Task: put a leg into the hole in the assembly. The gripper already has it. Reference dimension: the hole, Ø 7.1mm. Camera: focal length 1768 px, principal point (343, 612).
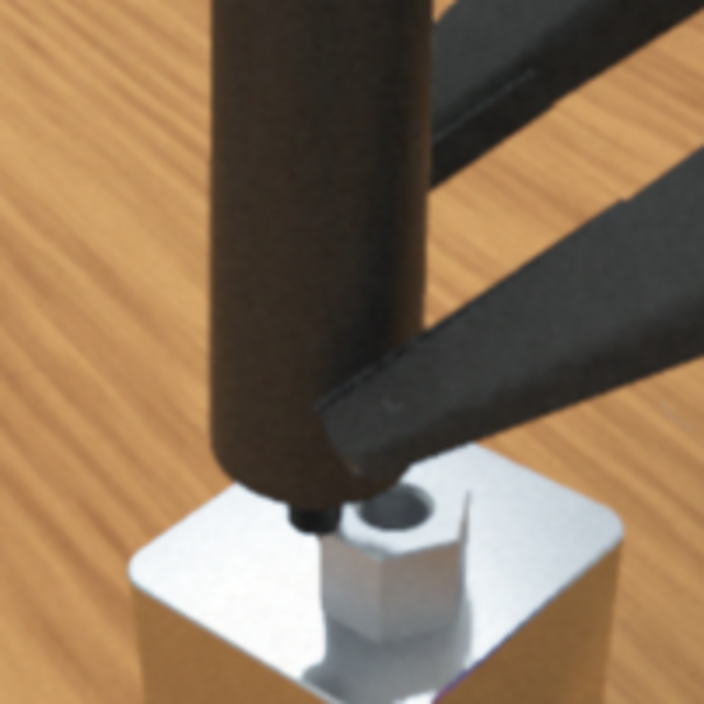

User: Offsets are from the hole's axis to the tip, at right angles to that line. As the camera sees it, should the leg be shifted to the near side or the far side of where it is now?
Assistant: the far side

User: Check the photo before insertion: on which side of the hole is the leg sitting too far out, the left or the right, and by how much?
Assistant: The left, 8.0 mm

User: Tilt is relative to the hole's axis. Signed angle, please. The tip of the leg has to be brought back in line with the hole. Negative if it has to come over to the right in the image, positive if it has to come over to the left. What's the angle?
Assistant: -2°

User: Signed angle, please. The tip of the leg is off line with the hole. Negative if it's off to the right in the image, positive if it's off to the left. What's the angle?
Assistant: 2°

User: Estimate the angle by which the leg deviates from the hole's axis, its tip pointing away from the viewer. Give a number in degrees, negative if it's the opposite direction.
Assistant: 6

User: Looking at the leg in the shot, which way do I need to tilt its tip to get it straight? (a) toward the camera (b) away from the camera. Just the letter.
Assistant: a

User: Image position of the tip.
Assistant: (314, 518)

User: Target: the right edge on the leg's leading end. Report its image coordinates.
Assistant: (343, 518)

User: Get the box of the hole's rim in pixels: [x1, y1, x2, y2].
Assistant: [359, 484, 429, 528]

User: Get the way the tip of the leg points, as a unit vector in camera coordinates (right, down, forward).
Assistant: [-0.02, 0.66, 0.75]

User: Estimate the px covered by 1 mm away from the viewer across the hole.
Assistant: 6.2

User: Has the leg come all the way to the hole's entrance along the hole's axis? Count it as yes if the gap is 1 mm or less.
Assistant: Yes

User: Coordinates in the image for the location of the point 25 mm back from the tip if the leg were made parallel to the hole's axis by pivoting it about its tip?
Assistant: (307, 303)
